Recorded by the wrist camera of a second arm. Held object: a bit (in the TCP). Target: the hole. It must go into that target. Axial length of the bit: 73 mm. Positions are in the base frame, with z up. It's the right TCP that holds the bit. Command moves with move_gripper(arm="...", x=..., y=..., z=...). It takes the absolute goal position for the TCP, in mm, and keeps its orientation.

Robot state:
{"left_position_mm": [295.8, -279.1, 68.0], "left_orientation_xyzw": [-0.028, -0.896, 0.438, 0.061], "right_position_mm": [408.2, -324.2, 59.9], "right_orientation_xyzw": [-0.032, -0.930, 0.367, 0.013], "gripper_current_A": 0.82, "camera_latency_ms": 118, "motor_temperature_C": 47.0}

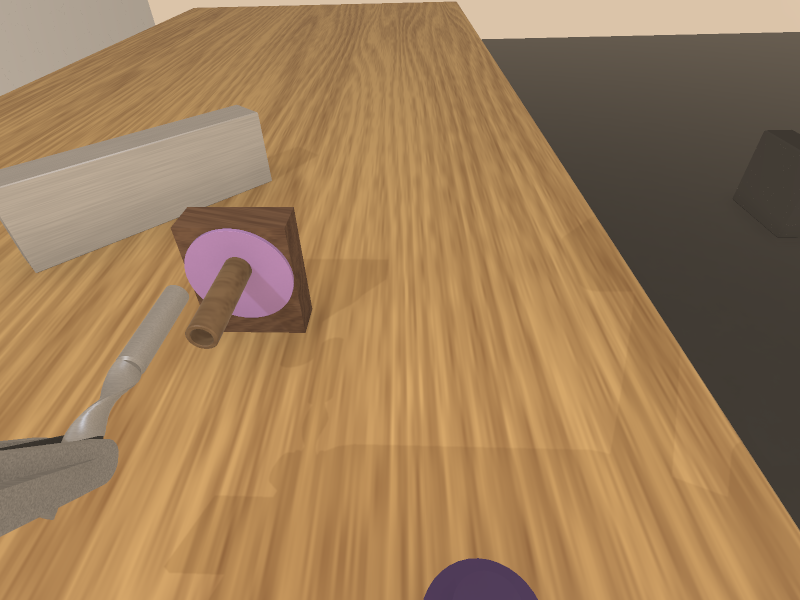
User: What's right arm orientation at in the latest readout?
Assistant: [-0.032, -0.930, 0.367, 0.013]
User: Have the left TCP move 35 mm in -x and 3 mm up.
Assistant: move_gripper(arm="left", x=260.8, y=-279.1, z=71.0)
